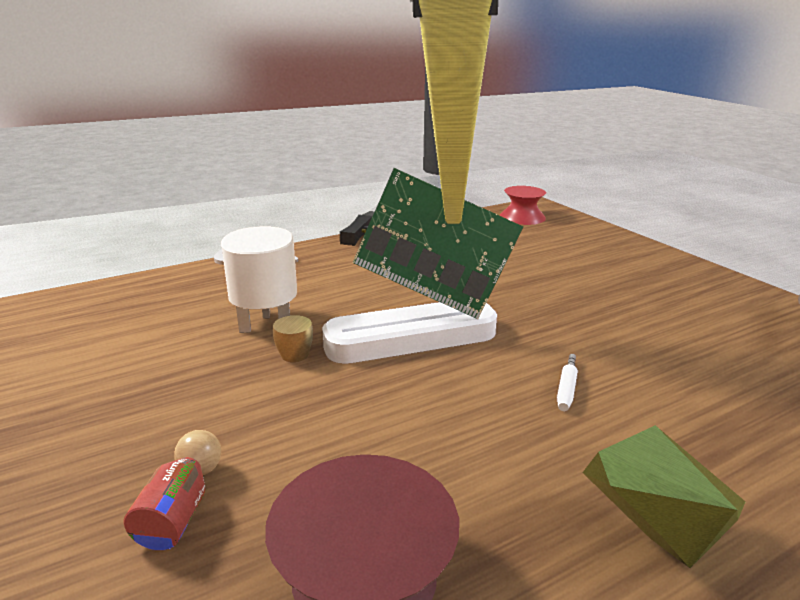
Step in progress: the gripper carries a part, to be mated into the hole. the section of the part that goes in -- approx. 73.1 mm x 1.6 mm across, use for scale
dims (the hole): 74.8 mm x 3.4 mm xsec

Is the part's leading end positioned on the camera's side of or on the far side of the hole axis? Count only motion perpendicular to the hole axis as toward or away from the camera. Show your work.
Lower end at [415, 291], hole at [411, 320]
Gap along the axis ≈ 13.9 mm
Pushed straight in, it lands at [414, 314]
Its miss has a component of 6.3 px away from the camera
Scale that way ≈ 0.89 px/mm
Offset = 6.3 / 0.89 = 7.1 mm
=> far side
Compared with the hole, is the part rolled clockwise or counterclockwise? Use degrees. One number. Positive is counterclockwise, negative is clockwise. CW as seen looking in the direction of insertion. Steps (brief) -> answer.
Across its lower end, its midline runs from [355, 263] to [475, 318]
Matched to the hole, that would run from [356, 270] to [468, 309]
So it's rolled about 24° clockwise
=> -24
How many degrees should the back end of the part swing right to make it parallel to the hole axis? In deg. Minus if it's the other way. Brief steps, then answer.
Lower end at [415, 291]
30 mm back along its center line: [439, 239]
If it were straight, that would be at [416, 238]
The difference has a component of 23.1 px right
At about 1.95 px/mm, that's 23.1 / 1.95 = 11.8 mm
Its back end leans asin(11.8 / 30) = 23° that way, so its lower end points left
=> -23
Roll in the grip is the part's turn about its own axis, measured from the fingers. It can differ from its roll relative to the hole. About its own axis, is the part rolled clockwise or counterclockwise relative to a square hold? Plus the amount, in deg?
clockwise, 3°
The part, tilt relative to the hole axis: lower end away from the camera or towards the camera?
towards
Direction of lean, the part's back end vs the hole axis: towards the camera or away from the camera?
away
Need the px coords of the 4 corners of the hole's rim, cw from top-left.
[341, 329], [474, 309], [477, 312], [342, 332]
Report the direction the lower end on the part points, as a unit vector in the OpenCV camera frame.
[-0.41, 0.89, 0.20]
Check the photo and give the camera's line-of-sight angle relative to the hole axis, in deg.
61°
